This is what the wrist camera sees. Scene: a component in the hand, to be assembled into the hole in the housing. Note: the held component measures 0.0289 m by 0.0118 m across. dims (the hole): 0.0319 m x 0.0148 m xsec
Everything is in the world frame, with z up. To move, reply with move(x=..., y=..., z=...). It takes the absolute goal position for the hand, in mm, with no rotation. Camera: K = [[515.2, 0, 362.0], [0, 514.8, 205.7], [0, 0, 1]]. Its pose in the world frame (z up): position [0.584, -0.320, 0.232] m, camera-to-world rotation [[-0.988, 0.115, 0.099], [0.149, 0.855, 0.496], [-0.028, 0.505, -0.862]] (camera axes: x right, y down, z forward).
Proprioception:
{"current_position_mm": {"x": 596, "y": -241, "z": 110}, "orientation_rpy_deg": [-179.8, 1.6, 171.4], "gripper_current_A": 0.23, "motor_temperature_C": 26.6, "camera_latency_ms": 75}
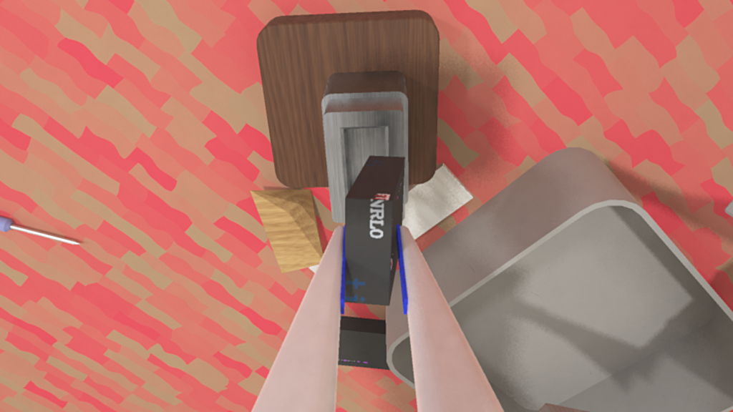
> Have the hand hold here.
move(x=596, y=-241, z=110)
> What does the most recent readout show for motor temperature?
26.6 C
